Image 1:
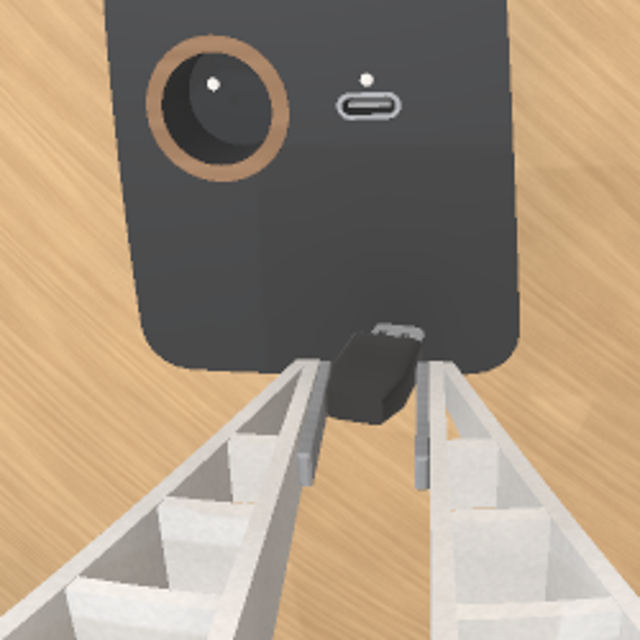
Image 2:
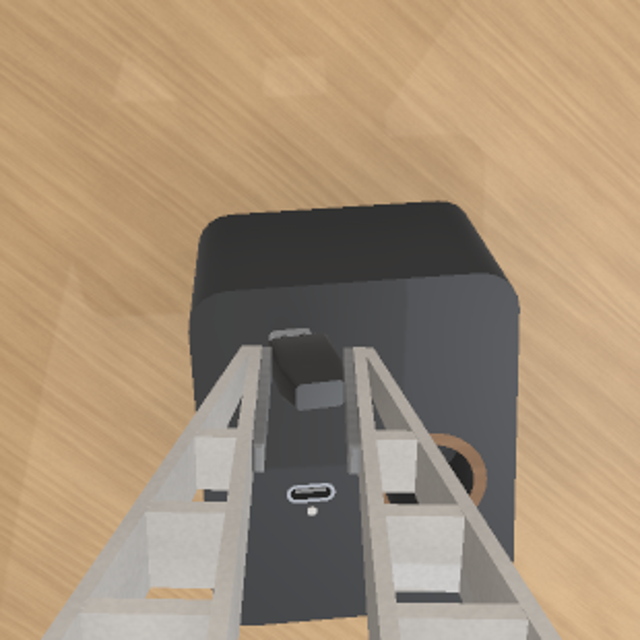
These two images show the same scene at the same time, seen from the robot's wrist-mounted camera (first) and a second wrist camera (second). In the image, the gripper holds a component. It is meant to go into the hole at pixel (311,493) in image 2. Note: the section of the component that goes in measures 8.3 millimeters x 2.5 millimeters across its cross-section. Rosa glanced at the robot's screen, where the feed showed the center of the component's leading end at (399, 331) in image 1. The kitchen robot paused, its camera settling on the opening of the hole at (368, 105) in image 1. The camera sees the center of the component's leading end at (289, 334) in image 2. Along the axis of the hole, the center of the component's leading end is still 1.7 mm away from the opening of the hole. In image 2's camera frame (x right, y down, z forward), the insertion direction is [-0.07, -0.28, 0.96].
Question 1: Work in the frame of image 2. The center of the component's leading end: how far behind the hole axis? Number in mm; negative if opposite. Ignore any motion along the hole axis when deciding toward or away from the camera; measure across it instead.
-38.0

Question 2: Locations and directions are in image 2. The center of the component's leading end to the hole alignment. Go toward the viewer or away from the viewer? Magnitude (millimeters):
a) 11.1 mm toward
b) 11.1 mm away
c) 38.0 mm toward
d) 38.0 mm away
d

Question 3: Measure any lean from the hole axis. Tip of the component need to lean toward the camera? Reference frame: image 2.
Yes

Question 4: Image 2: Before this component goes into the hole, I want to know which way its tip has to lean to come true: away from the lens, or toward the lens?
Toward the lens

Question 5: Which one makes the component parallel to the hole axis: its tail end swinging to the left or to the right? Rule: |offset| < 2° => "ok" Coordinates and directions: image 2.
Left

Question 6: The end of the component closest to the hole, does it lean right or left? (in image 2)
It leans left.

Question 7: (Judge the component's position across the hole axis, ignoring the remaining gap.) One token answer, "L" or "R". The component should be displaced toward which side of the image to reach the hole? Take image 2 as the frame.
R
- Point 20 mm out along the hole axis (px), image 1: (348, 135)
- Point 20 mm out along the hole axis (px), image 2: (318, 563)
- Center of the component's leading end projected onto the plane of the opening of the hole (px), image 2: (289, 330)
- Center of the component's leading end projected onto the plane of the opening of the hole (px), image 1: (400, 326)
